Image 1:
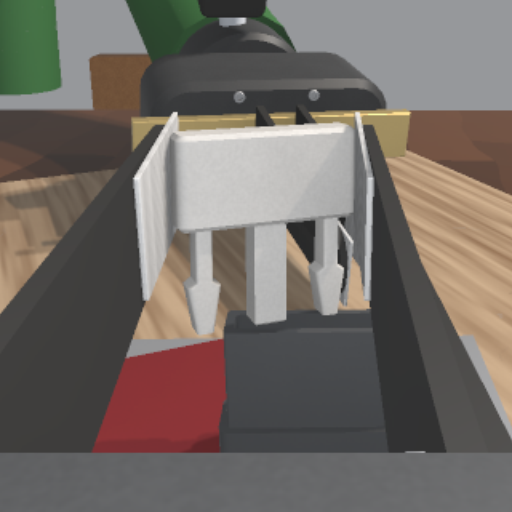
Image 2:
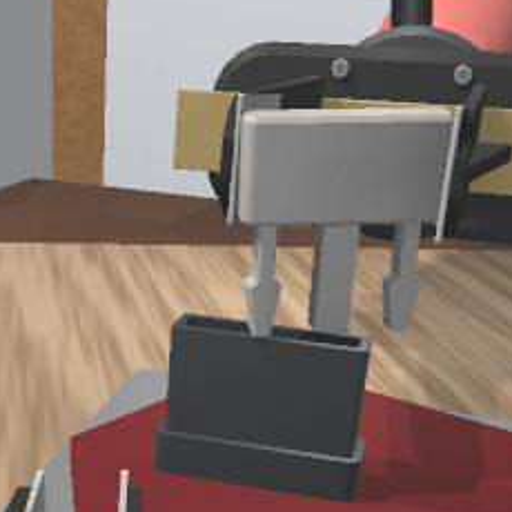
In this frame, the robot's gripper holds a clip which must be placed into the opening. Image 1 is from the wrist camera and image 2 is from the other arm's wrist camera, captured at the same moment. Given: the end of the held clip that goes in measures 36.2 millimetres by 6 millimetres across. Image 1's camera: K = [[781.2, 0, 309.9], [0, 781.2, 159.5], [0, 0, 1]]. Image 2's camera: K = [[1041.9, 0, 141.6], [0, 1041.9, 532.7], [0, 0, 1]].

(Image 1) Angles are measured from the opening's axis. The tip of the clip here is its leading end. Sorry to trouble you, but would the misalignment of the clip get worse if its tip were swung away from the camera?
No
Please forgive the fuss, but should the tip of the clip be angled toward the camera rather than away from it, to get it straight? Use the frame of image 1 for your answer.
No
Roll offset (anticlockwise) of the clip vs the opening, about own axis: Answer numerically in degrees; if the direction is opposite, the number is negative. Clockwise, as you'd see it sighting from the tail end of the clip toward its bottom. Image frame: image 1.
23
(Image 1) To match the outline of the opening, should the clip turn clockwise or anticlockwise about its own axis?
Clockwise
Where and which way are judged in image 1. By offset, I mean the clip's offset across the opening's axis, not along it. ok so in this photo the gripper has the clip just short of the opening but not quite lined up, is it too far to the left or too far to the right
too far to the left
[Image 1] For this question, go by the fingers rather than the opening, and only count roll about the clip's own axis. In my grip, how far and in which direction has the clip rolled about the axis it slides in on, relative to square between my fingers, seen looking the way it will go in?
23° counterclockwise
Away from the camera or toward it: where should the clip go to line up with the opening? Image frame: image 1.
Away from it
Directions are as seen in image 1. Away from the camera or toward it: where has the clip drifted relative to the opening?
Toward it
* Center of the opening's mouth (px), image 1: (317, 320)
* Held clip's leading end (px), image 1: (266, 319)
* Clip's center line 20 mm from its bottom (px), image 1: (265, 232)
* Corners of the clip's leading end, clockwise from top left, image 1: (191, 325), (327, 304), (338, 313), (198, 335)
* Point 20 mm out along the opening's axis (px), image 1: (316, 237)
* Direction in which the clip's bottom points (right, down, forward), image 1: [0.00, 0.98, 0.19]
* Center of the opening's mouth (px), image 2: (271, 331)
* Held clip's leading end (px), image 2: (327, 328)
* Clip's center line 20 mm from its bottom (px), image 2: (337, 233)
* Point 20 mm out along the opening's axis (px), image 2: (281, 235)
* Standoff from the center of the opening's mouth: 2 mm
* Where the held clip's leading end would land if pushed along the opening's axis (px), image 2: (326, 335)
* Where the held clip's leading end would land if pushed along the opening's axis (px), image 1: (266, 325)
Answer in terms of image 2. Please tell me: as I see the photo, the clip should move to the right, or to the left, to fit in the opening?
To the left
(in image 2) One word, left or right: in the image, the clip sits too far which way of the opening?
right
